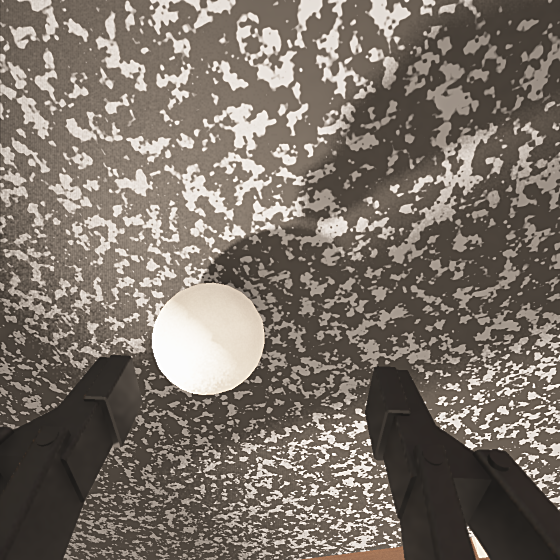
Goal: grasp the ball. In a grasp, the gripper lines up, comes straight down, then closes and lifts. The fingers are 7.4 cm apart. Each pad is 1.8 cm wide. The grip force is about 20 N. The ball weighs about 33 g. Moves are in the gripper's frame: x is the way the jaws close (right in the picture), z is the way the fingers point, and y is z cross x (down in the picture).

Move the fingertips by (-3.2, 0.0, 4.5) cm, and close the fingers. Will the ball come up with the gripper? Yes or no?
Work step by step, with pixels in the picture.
Open fingertips: (104, 299) and (275, 306)
Their height above the table: 1.8 cm
Way in: clear.
The fingers overlap it by 2.8 cm from their tips.
Width at the pads: 4.5 cm
Once gripped, the pads press on it about 10° from head-on.
Weight: about 33 g
Center of mass: (210, 337), 1.5 cm horizontally from the middle of where it's gripped
The pads can hold that.
Answer: Yes

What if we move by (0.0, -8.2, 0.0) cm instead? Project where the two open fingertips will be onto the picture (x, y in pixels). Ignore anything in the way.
(67, 94) and (428, 104)

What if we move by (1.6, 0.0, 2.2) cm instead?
(203, 337) and (402, 345)
